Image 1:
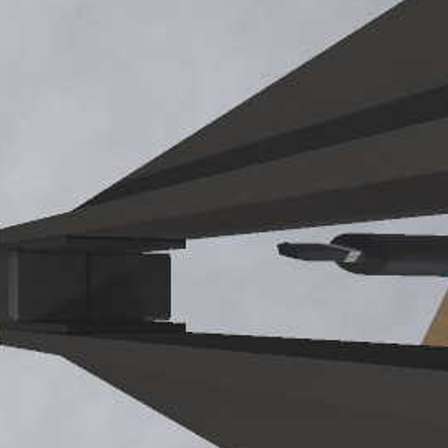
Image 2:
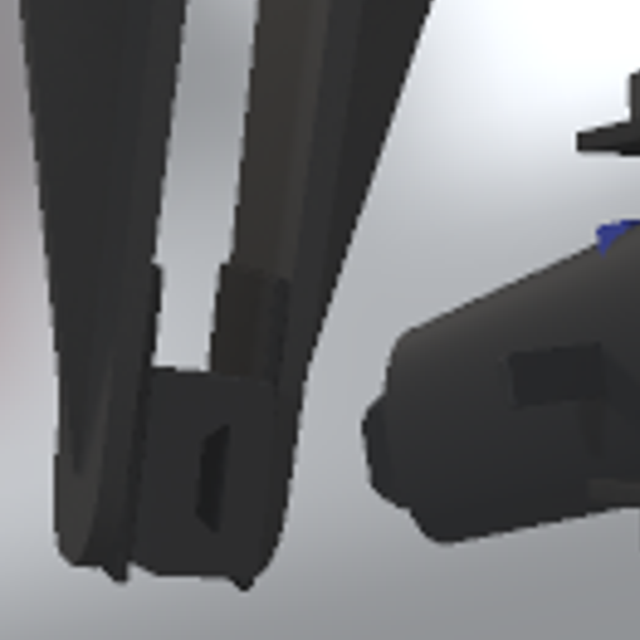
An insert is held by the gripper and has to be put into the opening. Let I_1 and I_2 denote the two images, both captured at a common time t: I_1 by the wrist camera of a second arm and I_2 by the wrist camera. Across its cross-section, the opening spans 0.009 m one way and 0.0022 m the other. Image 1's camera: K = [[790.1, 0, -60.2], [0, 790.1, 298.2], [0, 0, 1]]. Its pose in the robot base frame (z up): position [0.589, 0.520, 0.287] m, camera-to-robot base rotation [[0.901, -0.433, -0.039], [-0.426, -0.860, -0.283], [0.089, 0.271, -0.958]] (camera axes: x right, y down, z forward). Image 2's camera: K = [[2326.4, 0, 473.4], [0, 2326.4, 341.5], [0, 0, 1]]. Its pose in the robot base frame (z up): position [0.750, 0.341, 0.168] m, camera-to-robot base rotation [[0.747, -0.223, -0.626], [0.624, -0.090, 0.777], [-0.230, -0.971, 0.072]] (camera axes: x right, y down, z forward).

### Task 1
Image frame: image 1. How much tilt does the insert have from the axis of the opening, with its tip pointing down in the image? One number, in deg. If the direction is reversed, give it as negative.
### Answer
-1
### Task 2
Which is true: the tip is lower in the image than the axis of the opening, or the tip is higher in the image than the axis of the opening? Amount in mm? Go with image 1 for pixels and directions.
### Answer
higher, 5.7 mm
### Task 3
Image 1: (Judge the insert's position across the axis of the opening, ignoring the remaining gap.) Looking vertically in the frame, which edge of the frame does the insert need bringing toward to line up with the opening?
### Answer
The bottom edge
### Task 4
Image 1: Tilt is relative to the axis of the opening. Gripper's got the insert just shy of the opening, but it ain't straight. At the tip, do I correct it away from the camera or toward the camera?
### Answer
Toward
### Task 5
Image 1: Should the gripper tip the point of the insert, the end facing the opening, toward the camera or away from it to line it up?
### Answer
Toward the camera
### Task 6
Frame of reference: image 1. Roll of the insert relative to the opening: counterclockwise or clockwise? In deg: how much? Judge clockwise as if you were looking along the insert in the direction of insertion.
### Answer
counterclockwise, 11°
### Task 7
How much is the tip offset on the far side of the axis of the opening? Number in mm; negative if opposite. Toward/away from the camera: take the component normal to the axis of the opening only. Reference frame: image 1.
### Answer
-4.0
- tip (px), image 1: [287, 251]
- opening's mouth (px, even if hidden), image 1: [139, 287]
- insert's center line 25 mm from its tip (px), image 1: [439, 255]
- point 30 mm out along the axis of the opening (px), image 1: [304, 288]
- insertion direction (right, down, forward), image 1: [-0.96, 0.00, -0.29]
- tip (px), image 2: [375, 454]
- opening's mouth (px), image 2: [212, 478]
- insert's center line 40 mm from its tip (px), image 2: [603, 378]
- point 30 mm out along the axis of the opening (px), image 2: [328, 517]
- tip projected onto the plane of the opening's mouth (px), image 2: [281, 431]
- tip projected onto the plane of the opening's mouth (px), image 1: [155, 249]
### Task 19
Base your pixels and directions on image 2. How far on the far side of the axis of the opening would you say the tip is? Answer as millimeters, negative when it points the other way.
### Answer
+4.6
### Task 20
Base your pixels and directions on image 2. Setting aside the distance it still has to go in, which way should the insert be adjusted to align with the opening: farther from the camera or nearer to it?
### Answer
Nearer
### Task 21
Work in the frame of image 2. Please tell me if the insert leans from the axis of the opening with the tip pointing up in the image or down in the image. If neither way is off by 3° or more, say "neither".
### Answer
down
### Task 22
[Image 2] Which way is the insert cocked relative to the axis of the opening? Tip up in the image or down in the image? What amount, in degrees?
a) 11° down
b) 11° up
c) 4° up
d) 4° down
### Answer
a
